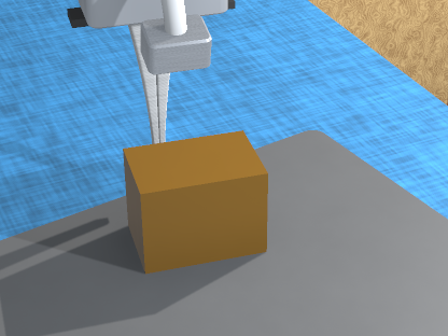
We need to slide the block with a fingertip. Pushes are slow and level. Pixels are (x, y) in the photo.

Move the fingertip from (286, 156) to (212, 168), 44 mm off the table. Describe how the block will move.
It slides, and turns counterclockwise by about 15° (seen from above).
